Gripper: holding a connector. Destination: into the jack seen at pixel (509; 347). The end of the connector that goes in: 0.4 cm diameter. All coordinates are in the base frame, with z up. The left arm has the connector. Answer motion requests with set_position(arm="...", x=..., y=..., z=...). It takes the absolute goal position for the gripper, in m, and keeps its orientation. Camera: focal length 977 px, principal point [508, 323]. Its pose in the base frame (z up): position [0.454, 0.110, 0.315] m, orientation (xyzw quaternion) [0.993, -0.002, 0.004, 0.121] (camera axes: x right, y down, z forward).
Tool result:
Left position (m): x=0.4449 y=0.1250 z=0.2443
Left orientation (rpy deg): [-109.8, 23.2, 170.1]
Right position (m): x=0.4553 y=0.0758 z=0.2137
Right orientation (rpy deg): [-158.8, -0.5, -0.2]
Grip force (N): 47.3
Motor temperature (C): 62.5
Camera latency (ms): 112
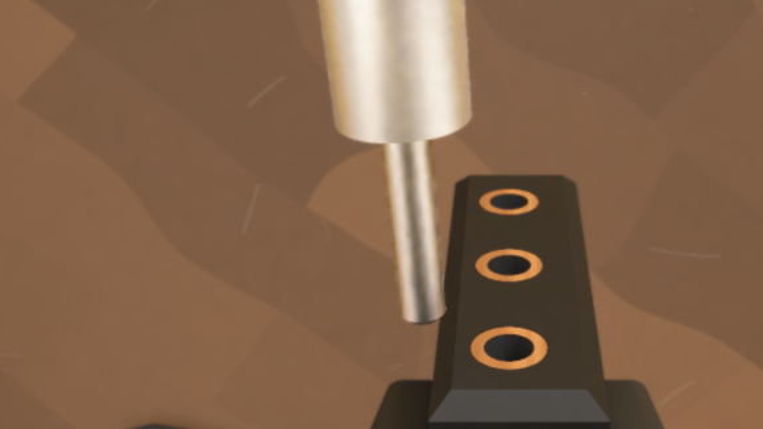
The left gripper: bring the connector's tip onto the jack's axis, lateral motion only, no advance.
set_position(arm="left", x=0.4523, y=0.1247, z=0.2451)
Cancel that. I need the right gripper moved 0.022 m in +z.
set_position(arm="right", x=0.4553, y=0.0758, z=0.2357)
